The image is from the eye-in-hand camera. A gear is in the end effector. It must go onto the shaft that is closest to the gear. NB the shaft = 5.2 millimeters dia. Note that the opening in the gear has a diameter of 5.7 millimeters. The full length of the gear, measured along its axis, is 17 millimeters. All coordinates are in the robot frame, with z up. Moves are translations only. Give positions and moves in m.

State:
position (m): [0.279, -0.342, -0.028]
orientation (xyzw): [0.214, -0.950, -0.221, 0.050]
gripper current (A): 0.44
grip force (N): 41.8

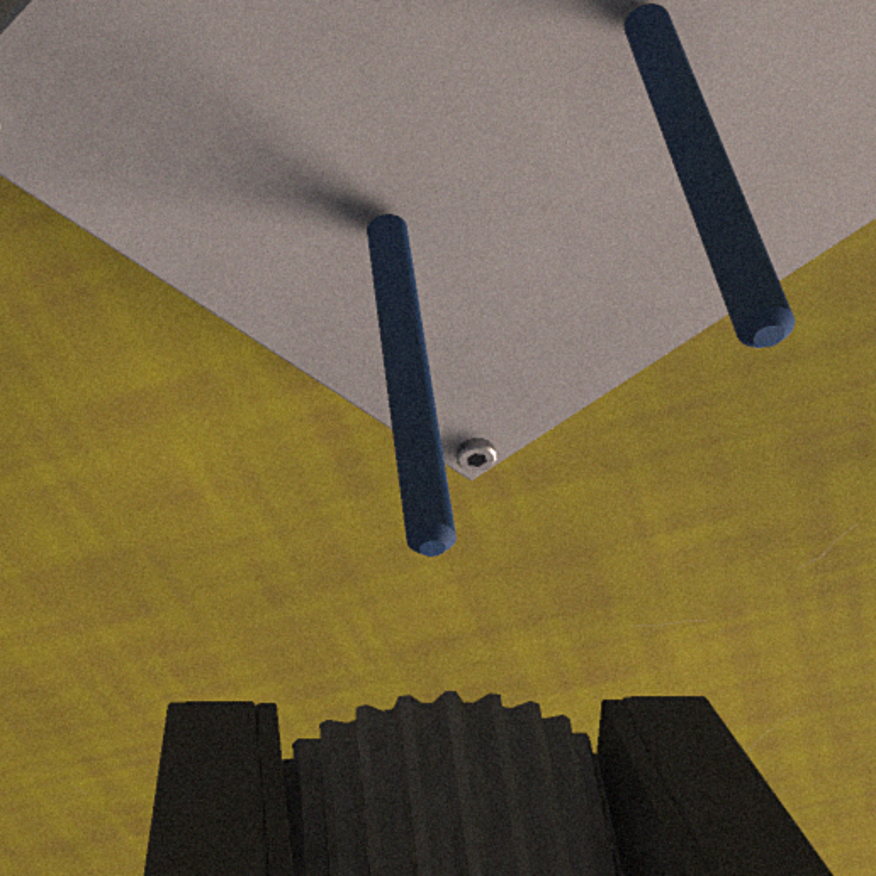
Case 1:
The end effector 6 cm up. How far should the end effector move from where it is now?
[0.000, 0.000, 0.060]
